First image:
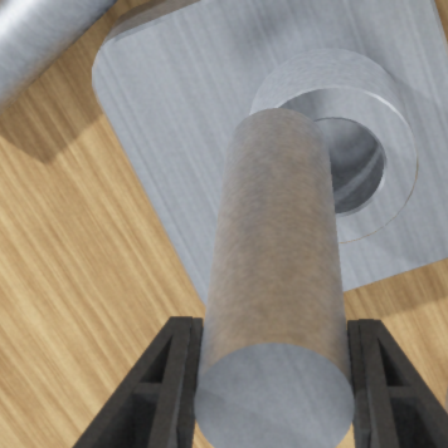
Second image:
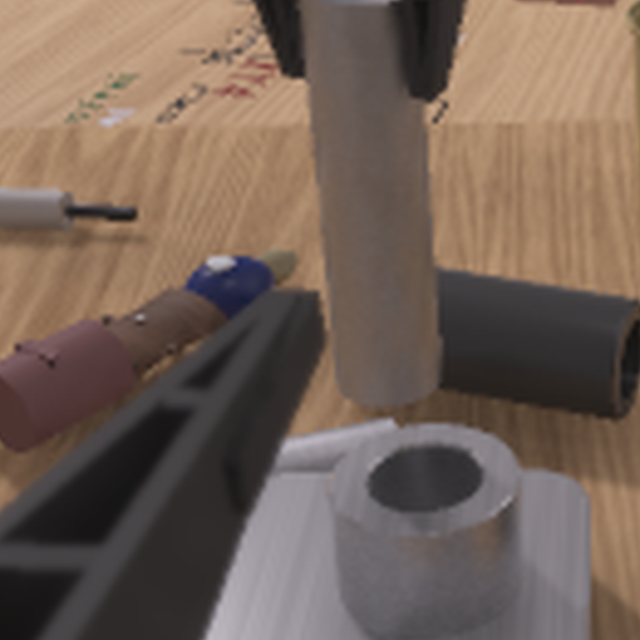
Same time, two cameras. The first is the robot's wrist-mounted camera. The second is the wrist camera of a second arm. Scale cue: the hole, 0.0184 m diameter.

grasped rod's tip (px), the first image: (277,157)
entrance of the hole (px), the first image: (332,169)
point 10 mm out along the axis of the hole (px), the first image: (334,193)
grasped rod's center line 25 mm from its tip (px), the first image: (276,227)
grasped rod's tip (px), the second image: (389,378)
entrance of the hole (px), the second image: (425,475)
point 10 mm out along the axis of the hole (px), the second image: (421,424)
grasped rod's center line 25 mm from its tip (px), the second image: (378,242)
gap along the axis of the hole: 12.0 mm
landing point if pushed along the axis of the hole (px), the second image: (394,439)
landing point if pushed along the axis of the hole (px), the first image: (277,129)
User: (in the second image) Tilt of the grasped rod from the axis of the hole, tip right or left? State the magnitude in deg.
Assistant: 0 deg
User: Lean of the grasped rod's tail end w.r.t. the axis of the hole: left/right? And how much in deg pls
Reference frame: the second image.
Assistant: 0 deg
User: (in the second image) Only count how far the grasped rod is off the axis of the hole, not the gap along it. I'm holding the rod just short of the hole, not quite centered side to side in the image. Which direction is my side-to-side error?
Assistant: Leftward.
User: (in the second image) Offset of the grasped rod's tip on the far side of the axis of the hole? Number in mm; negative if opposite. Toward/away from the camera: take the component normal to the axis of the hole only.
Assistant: 11.2
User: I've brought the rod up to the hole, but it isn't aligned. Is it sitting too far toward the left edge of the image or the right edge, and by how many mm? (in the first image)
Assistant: The left edge, 9.1 mm
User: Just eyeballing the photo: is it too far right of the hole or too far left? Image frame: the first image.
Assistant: It's too far left.
